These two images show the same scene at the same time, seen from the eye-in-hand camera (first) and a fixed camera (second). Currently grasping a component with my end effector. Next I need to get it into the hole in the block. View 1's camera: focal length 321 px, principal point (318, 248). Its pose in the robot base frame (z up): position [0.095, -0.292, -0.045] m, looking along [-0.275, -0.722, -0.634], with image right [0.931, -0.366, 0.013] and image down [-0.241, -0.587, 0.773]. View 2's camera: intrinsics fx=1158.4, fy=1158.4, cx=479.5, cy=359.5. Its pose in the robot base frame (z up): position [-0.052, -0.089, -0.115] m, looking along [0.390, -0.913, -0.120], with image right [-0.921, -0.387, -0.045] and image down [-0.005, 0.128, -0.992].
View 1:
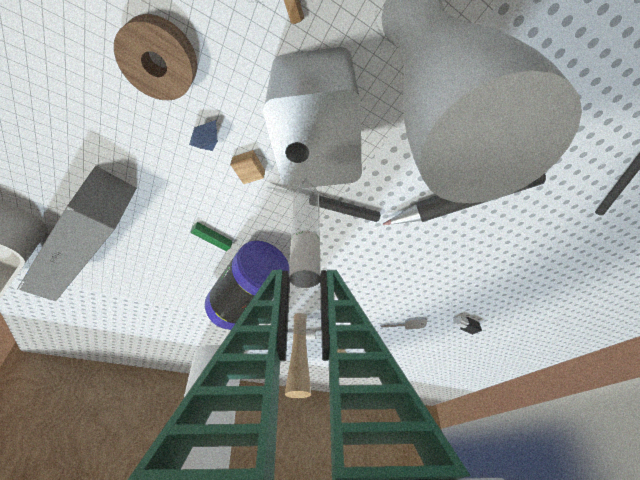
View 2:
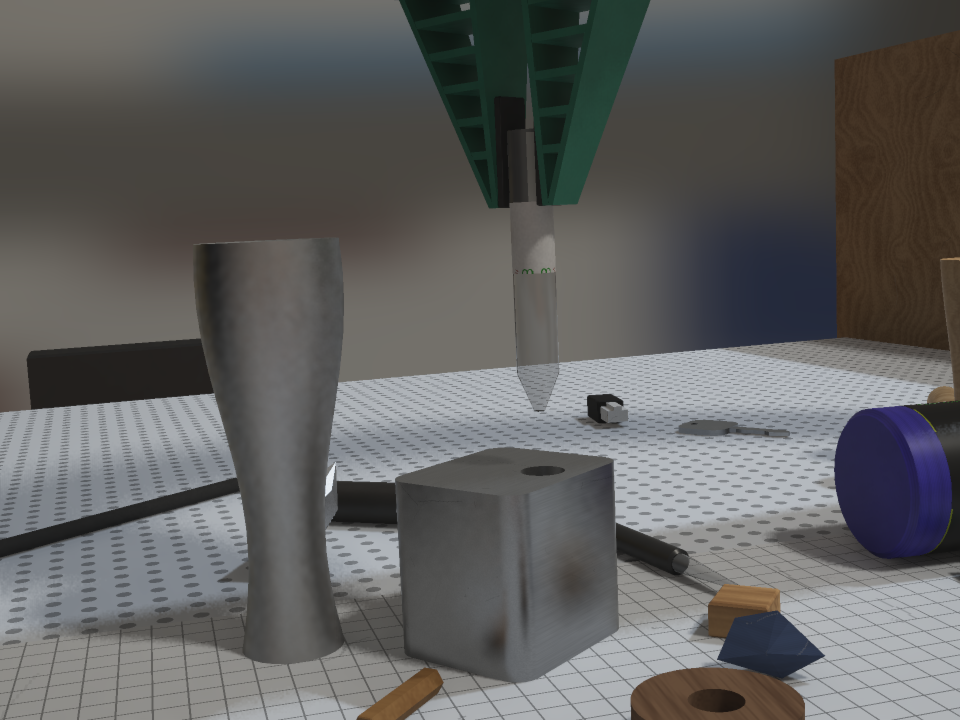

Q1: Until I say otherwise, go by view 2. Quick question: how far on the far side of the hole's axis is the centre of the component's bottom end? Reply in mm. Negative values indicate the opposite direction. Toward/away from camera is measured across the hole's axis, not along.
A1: 6.8

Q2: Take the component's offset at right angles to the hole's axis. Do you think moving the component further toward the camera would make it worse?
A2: No
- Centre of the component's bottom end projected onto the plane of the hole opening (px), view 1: (306, 161)
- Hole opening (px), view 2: (542, 470)
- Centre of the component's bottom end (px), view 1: (306, 180)
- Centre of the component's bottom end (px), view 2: (539, 410)
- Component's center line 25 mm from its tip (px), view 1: (305, 218)
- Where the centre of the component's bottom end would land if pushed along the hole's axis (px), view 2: (541, 465)
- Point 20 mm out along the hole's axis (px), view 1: (295, 178)
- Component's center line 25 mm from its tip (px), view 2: (536, 319)
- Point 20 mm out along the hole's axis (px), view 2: (539, 397)
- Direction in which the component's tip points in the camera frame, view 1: [-0.01, -0.77, 0.63]
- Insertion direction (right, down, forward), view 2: [0.05, 0.99, 0.12]
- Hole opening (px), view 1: (297, 152)

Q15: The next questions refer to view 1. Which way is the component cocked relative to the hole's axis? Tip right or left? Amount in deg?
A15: 0°
